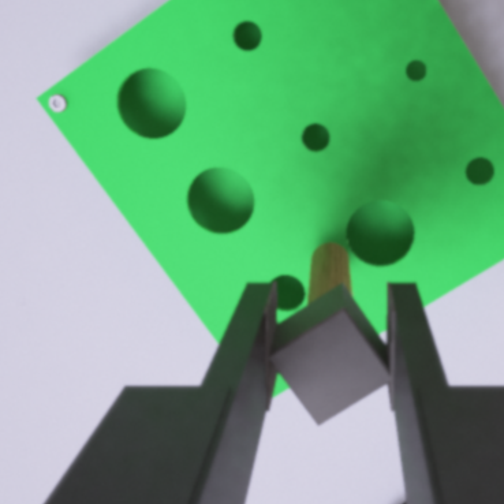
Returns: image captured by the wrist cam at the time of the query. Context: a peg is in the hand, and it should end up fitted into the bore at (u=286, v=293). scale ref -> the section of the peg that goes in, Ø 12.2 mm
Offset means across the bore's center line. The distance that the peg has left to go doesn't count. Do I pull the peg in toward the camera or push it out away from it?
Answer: Push it out away from the camera, 16.2 mm.
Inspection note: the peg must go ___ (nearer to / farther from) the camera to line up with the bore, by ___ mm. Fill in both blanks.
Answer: Farther from, 16.2 mm
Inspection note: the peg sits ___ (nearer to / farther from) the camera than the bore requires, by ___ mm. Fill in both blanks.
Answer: Nearer to, 16.2 mm
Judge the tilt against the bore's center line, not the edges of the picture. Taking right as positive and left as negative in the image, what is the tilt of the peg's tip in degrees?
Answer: -4°
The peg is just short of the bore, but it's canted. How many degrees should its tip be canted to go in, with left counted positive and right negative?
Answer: -4°
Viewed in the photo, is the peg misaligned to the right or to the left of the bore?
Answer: Right
